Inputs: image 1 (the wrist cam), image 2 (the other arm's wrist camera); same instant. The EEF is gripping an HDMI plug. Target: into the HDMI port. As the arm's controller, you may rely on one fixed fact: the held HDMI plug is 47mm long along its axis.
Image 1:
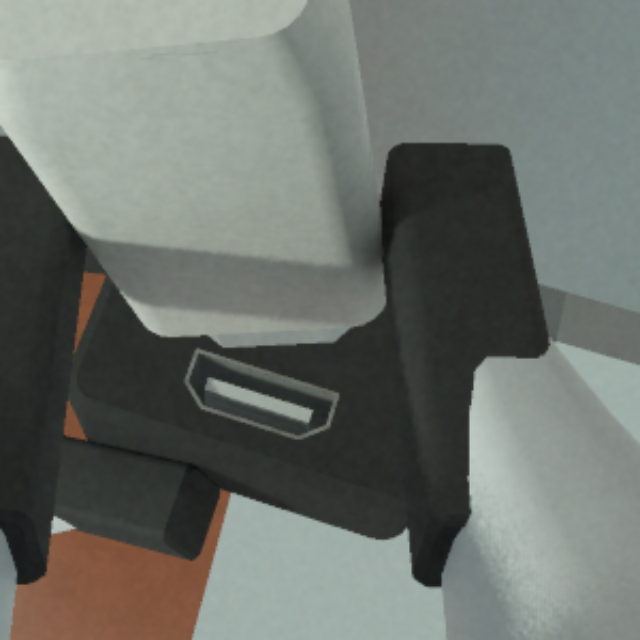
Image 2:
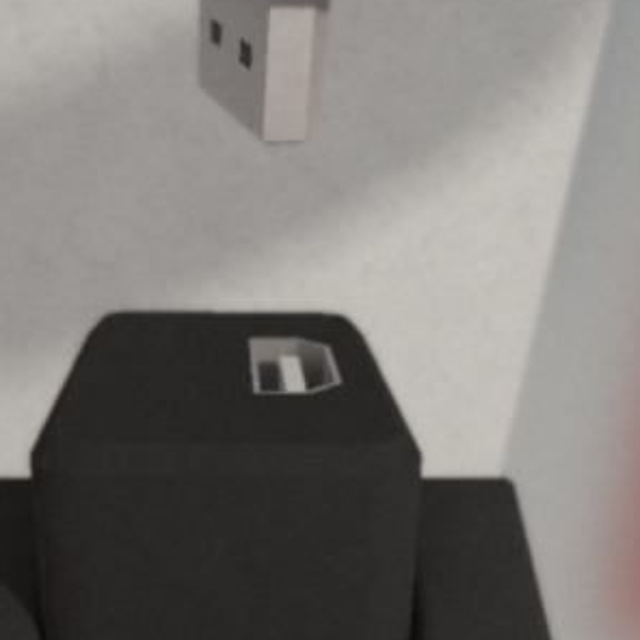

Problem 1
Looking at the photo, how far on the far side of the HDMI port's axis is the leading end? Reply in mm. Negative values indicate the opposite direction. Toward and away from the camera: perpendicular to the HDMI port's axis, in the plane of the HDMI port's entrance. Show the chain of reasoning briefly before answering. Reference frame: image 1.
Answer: Image 1: leading end at [278, 322], HDMI port at [258, 397]
Image 2: leading end at [260, 114], HDMI port at [293, 364]
Let g be the gap along the axis, d the offset away from image 1's camera, and s the offset to the right in image 1
s ≈ 1.2 mm
In image 1 it looks 6.8 mm out along the axis: 0.29 g + 0.96 d - 0.02 s = 6.8
In image 2 it looks 15.9 mm out along the axis: 0.97 g - 0.06 d + 0.23 s = 15.9
Solving: g = 16.2 mm, d = 2.2 mm
Final answer: 2.2
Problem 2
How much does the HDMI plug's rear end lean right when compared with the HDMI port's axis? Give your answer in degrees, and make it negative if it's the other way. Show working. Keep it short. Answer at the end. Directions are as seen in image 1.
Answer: Leading end at [278, 322]
30 mm back along its center line: [208, 152]
If it were straight, that would be at [298, 157]
The difference has a component of 90.3 px left
At about 15.56 px/mm, that's 90.3 / 15.56 = 5.8 mm
Its rear end leans asin(5.8 / 30) = 11° that way, so its leading end points right
Final answer: -11
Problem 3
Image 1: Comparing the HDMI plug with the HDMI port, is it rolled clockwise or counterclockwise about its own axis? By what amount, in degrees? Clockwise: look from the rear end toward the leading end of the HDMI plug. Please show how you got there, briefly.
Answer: Across its leading end, its midline runs from [201, 326] to [357, 317]
Matched to the HDMI port, that would run from [205, 304] to [354, 340]
So it's rolled about 18° counterclockwise
Final answer: 18° counterclockwise
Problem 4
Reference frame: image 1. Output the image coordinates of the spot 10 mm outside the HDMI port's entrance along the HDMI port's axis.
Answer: [261, 366]
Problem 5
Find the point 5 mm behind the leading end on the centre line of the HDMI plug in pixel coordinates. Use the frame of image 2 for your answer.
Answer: [264, 30]
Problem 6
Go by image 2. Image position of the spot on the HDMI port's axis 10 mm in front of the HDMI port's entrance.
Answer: [296, 216]
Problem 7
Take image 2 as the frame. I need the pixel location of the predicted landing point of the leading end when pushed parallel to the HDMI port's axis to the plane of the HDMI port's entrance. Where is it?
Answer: [259, 361]
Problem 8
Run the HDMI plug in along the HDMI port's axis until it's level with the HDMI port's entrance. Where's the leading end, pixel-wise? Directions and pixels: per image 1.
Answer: [272, 377]
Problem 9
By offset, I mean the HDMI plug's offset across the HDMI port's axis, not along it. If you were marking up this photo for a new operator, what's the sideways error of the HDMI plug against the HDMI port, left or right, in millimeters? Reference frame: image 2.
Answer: Left, 2.4 mm
